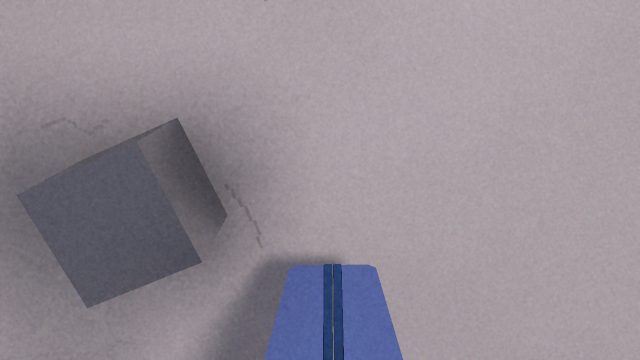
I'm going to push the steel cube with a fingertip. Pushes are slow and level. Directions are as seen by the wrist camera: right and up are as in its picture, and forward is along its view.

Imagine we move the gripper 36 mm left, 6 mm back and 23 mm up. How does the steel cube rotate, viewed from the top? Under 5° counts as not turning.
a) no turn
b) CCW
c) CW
b
